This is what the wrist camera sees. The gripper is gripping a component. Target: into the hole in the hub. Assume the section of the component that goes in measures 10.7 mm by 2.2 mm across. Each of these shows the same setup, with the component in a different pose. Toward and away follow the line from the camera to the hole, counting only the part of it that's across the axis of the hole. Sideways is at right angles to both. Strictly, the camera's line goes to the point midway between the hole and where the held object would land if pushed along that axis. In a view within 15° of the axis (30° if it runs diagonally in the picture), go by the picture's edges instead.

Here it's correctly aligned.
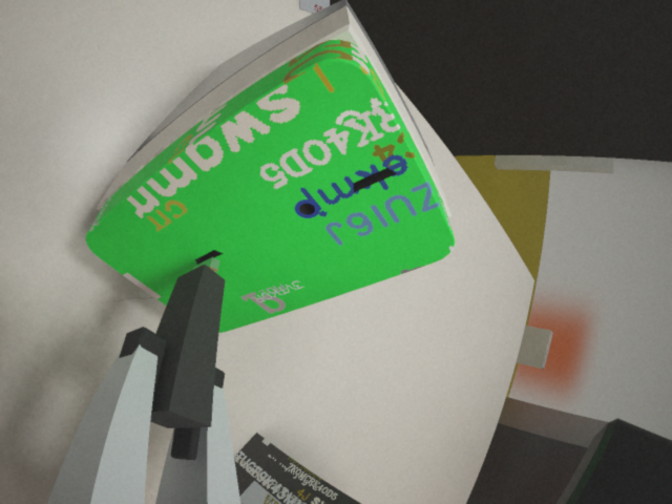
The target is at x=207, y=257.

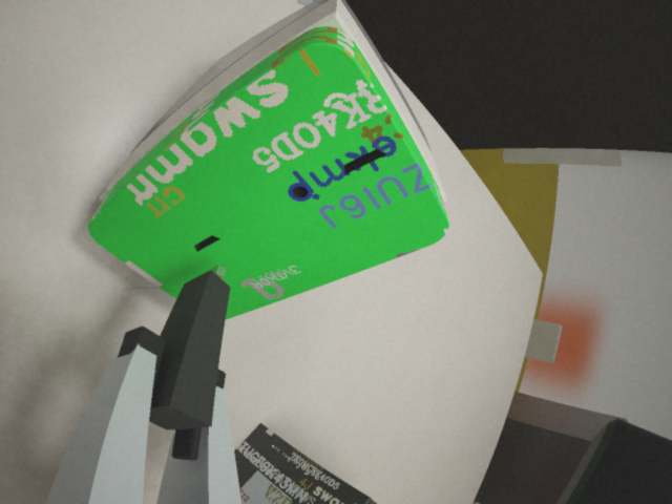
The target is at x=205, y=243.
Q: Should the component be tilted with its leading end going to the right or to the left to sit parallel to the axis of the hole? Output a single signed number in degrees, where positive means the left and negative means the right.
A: 3

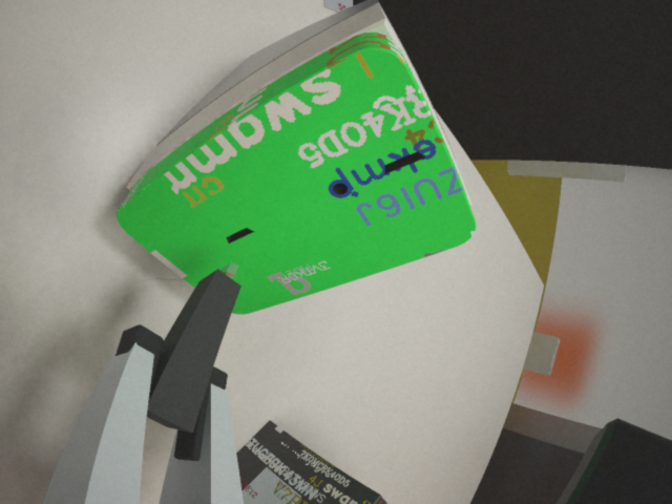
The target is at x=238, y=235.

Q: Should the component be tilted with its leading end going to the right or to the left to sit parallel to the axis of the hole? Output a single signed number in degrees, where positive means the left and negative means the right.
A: 9

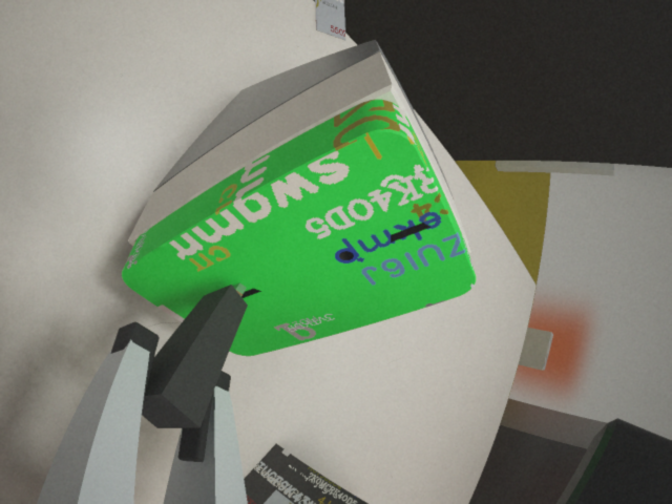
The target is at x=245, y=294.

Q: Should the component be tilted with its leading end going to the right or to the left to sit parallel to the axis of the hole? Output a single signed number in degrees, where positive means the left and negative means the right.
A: 14

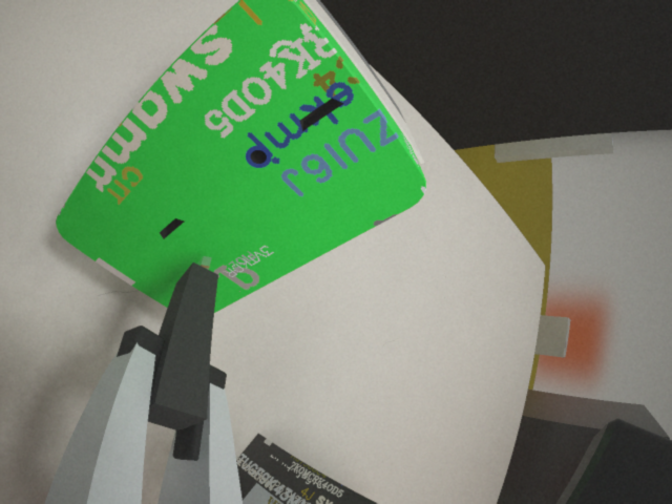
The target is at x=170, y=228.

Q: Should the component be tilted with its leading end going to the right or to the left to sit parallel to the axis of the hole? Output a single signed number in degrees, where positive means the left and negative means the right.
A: 0

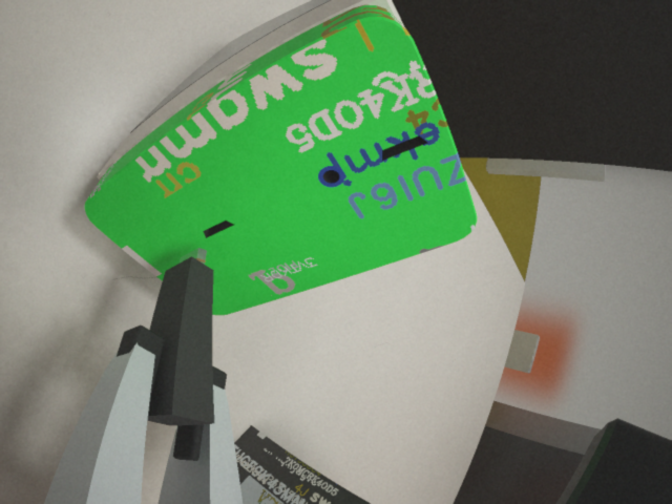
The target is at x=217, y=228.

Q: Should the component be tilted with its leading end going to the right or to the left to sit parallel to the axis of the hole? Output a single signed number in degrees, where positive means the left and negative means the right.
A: -7

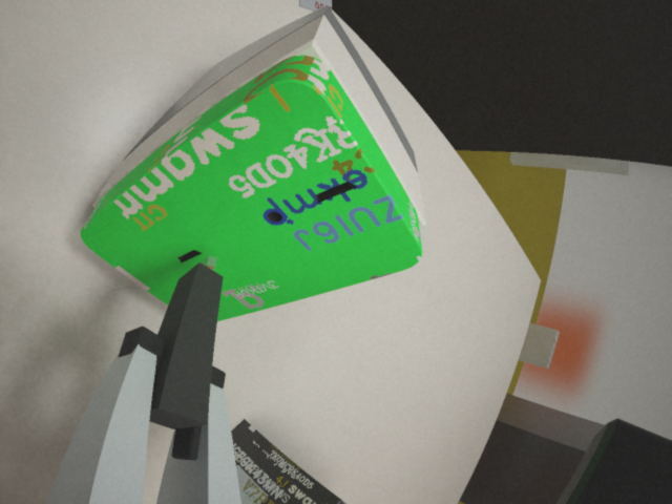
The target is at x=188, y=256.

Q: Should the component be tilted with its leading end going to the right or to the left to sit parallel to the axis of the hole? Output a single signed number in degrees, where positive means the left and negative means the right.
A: -2

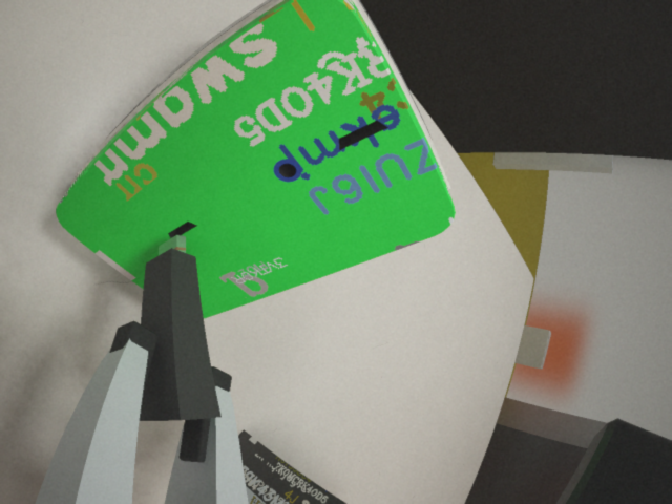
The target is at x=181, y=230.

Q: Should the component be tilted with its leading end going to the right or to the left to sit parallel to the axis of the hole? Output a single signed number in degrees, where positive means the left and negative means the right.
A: -18
